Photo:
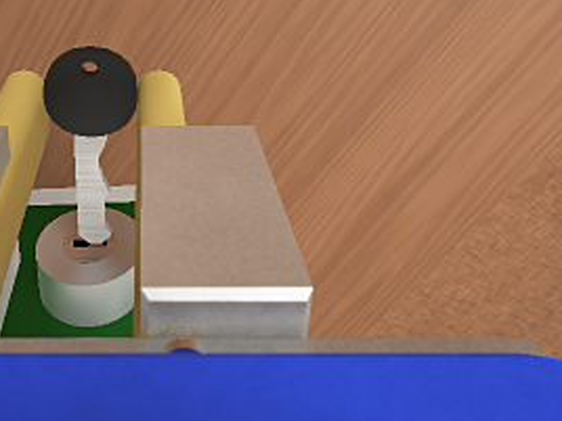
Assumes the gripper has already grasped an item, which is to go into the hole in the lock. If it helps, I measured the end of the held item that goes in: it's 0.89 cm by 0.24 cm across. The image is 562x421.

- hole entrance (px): [90, 243]
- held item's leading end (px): [96, 240]
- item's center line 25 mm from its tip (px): [93, 161]
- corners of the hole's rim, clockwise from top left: [73, 240], [106, 238], [106, 246], [72, 247]
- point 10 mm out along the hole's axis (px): [87, 213]
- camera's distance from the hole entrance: 16.4 cm
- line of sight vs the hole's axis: 48°
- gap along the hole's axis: 3.0 mm
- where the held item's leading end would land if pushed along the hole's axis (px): [96, 249]
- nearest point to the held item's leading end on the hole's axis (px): [89, 234]
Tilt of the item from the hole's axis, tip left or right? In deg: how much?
1° left
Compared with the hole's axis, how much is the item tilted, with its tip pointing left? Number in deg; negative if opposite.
+1
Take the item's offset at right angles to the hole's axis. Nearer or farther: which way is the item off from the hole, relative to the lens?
Nearer
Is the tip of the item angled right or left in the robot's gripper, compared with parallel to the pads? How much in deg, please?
0°
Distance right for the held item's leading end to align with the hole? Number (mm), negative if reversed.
-1.7
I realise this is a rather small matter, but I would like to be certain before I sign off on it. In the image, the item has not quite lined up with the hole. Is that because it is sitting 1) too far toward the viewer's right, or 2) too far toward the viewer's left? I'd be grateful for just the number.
1
